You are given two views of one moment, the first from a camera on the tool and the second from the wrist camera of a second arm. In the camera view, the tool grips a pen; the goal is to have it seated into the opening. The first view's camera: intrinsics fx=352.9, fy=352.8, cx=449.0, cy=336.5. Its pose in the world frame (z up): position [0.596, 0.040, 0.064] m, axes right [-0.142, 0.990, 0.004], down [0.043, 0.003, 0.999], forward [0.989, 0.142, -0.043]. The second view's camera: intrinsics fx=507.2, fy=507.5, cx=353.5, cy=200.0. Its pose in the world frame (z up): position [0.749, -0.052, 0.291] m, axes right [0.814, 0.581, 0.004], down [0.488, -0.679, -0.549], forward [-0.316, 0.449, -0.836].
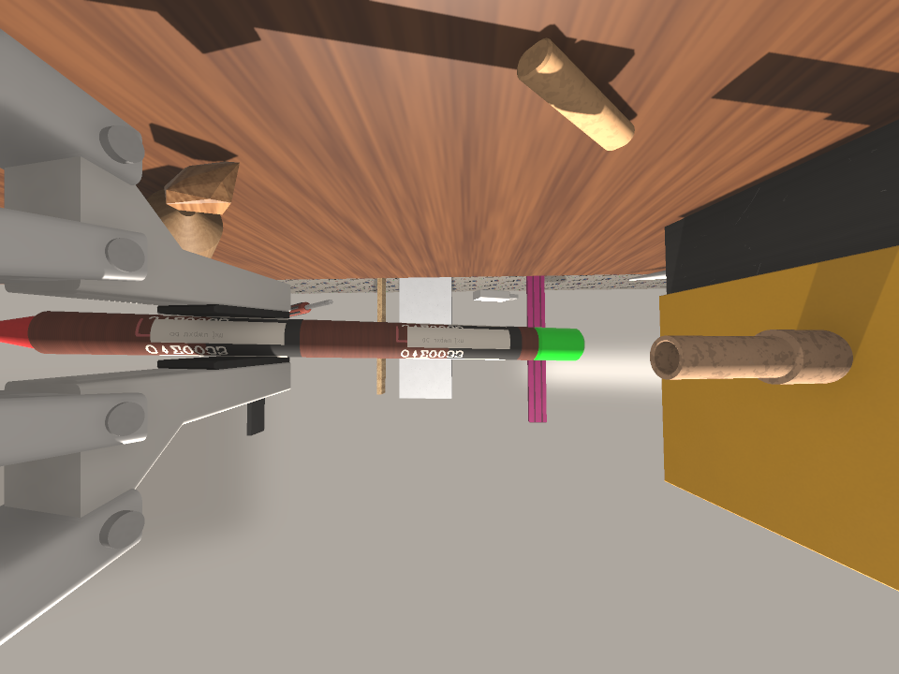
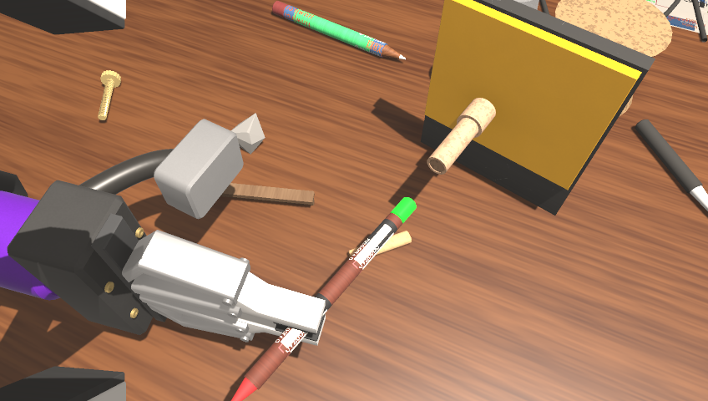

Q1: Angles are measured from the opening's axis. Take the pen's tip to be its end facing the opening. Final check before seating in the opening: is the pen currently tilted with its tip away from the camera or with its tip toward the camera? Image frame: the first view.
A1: It is tilted with its tip 2° away from the camera.

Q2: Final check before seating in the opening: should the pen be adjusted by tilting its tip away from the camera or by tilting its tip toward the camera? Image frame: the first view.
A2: It should be adjusted by tilting its tip 2° toward the camera.

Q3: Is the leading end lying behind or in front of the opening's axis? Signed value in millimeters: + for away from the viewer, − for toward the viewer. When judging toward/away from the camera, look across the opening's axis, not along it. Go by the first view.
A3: +1

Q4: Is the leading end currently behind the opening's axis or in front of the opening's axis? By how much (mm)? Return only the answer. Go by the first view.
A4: 1 mm behind

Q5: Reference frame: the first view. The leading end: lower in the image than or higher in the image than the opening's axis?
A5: Higher

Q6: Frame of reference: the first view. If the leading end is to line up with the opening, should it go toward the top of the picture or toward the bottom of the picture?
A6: Down
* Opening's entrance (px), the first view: x=665, y=357
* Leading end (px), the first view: x=577, y=344
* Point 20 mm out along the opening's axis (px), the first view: x=601, y=358
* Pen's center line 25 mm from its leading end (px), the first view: x=491, y=342
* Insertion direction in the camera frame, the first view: [0.99, 0.00, 0.16]
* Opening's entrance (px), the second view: x=436, y=165
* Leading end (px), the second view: x=410, y=202
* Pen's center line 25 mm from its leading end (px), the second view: x=382, y=233
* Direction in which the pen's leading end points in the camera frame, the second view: [0.63, -0.66, 0.41]
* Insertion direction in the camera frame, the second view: [0.60, -0.67, 0.44]
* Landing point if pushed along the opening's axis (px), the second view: x=436, y=170
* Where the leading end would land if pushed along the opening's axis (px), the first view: x=663, y=344

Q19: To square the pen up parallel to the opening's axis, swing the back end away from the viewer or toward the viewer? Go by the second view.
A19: Toward

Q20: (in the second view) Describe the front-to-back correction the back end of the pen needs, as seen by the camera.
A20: Leaning toward the camera

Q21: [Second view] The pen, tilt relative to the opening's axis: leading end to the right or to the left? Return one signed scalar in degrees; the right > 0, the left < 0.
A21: +2
